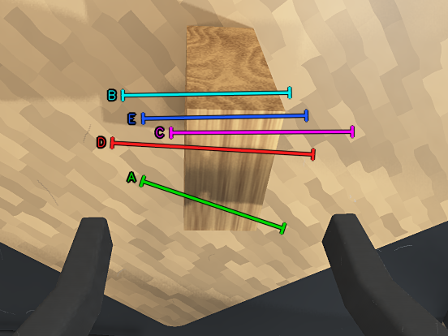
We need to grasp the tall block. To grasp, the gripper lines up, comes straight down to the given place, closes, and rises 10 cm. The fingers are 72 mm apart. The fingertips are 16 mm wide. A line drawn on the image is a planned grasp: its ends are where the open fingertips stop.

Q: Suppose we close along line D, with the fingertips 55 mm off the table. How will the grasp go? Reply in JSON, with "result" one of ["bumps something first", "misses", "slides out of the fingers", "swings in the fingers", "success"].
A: {"result": "success"}
